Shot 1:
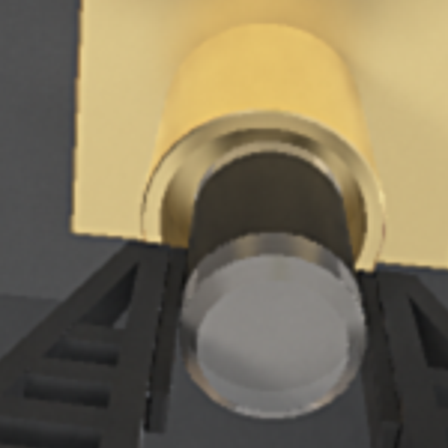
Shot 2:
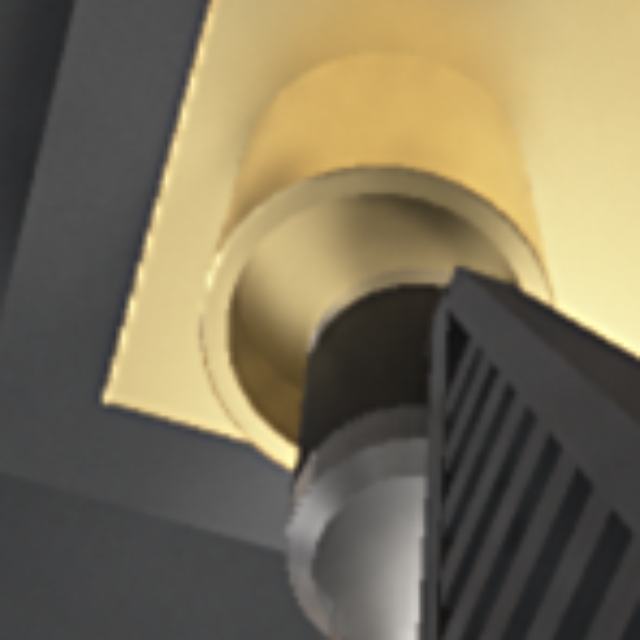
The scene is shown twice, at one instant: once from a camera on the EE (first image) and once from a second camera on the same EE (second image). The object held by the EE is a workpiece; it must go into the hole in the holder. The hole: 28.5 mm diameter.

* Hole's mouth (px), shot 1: (262, 225)
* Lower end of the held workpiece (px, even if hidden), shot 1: (267, 206)
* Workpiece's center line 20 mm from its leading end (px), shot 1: (269, 272)
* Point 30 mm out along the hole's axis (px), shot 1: (262, 334)
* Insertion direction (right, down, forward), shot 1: [0.08, -0.41, 0.91]
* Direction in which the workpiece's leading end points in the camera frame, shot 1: [0.08, -0.40, 0.91]
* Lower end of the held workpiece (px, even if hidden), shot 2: (415, 360)
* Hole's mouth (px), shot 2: (376, 336)
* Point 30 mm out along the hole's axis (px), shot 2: (371, 485)
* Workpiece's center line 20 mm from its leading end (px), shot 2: (418, 459)
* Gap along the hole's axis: 2.2 mm
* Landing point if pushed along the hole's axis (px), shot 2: (415, 350)
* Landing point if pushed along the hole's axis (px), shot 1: (267, 199)
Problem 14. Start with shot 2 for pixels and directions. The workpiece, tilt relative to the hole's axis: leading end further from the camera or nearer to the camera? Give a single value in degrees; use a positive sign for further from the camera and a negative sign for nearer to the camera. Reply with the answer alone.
-1
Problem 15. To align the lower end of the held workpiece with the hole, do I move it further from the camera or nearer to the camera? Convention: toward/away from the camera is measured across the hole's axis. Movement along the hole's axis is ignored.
Nearer
